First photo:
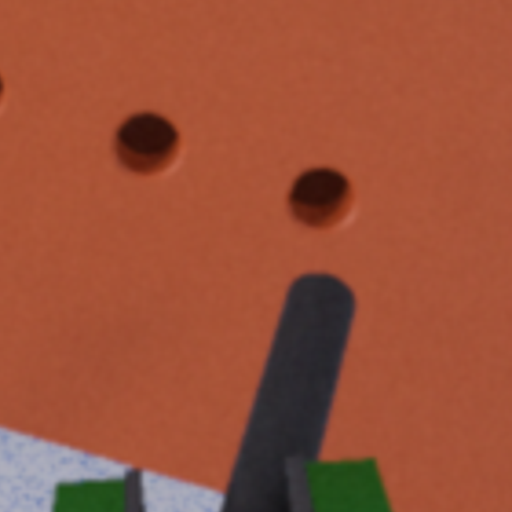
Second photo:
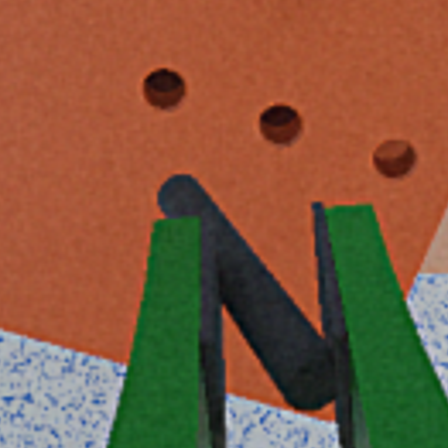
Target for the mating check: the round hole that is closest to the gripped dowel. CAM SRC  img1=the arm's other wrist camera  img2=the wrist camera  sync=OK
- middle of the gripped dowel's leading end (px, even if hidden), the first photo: x=322, y=295
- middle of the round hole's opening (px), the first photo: x=322, y=200
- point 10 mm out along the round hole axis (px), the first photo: x=331, y=233
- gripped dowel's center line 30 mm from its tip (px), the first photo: x=268, y=491
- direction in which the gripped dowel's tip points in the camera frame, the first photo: [0.27, -0.46, 0.85]
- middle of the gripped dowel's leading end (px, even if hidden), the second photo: x=178, y=194
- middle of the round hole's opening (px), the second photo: x=163, y=90
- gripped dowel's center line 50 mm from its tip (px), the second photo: x=280, y=335
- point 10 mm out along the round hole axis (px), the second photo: x=161, y=115
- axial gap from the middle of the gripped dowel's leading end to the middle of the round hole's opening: 32.3 mm
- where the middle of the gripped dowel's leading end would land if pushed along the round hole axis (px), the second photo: x=182, y=103
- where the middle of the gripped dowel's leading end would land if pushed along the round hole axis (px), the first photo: x=294, y=180

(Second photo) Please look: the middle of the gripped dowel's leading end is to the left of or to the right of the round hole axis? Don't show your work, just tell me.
right

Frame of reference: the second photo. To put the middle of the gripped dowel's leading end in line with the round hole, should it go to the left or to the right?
left

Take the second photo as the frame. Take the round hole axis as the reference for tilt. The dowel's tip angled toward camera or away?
away

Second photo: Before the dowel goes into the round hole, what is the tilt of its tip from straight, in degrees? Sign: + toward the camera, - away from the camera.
-12°

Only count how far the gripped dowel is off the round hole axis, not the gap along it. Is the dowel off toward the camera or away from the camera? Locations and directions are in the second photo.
away from the camera

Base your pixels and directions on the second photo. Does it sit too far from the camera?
Yes.

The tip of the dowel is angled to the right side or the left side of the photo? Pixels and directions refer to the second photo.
It is angled to the left side.

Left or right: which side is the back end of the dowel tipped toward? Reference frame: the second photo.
Right

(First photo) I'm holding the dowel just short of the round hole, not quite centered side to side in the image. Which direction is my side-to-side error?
Leftward.

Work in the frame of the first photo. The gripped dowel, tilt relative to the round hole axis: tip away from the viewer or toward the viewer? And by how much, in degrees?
toward, 7 deg

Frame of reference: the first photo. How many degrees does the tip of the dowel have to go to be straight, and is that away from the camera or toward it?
7°, away from the camera

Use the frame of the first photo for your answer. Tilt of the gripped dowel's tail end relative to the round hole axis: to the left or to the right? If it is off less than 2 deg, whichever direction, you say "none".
left
